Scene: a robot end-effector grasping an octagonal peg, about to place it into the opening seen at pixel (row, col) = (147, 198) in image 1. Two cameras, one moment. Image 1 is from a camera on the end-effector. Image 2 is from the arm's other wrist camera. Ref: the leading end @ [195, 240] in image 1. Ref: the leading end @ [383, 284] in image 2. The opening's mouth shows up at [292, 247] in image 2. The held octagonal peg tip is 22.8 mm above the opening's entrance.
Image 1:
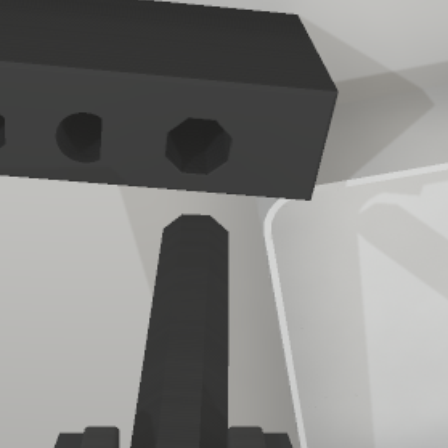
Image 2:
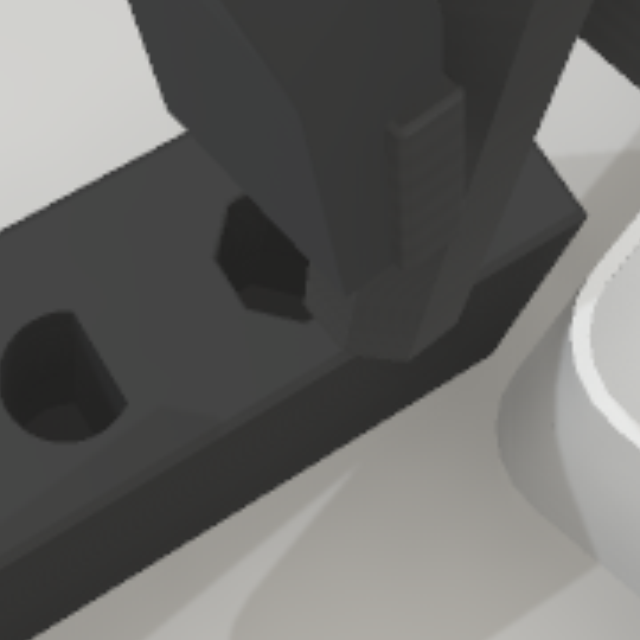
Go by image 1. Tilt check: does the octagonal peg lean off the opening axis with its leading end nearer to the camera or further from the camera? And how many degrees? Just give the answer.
1° further

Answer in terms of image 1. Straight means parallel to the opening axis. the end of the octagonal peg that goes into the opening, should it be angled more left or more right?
left
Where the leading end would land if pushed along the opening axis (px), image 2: [356, 343]

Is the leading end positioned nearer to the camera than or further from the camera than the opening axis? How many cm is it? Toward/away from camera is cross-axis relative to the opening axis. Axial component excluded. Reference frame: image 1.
1.42 cm further

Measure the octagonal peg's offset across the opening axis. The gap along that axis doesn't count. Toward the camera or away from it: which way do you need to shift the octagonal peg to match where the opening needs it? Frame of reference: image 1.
Toward
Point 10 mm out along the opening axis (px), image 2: [300, 219]
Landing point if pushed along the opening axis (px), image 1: [192, 190]

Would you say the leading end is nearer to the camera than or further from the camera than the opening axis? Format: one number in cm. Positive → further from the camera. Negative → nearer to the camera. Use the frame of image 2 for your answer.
-0.87

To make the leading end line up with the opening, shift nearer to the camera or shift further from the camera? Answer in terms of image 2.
Further
